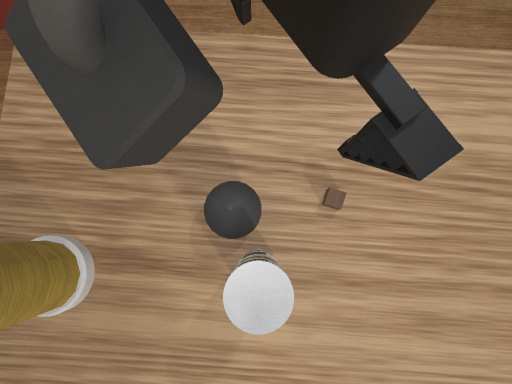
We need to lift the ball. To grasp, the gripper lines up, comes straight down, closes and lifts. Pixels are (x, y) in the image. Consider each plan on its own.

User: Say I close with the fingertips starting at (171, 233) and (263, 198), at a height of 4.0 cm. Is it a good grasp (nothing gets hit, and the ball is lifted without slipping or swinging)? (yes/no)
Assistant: yes

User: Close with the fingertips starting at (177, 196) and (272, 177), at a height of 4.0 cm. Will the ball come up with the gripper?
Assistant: No

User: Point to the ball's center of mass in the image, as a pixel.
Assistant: (232, 209)

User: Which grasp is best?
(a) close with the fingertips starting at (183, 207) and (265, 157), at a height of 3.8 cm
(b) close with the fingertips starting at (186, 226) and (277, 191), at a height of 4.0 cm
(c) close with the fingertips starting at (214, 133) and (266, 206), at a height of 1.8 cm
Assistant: (b)
